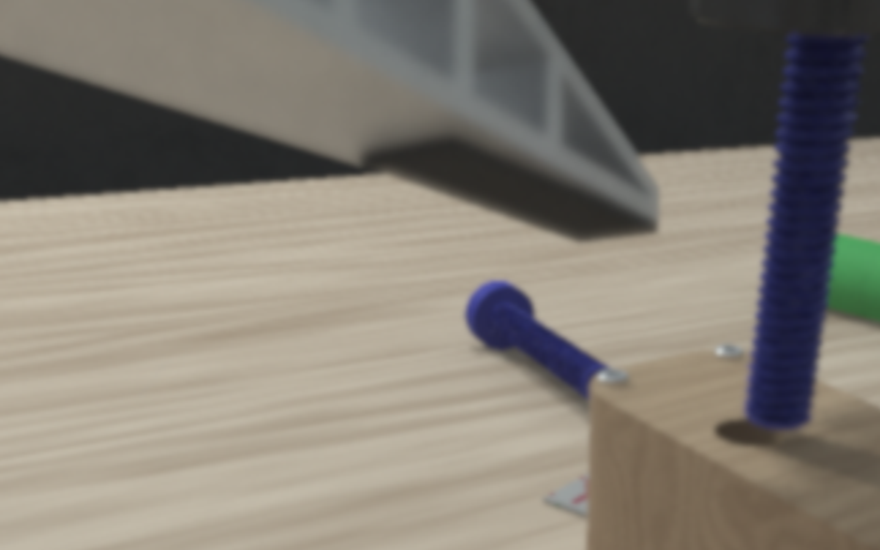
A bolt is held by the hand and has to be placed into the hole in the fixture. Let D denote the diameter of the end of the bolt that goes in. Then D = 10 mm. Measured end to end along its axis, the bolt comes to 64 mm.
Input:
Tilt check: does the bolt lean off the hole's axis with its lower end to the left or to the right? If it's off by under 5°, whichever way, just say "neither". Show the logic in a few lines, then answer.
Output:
Lower end at x=777, y=416
50 mm back along its center line: x=826, y=45
If it were straight, that would be at x=816, y=42
The difference has a component of 9.4 px to the right
At about 8.19 px/mm, that's 9.4 / 8.19 = 1.1 mm
Its top leans asin(1.1 / 50) = 1° that way, so its lower end points to the left
So: neither
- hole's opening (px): x=749, y=432
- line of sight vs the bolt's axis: 65°
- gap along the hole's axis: 3.4 mm
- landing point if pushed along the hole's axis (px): x=774, y=437
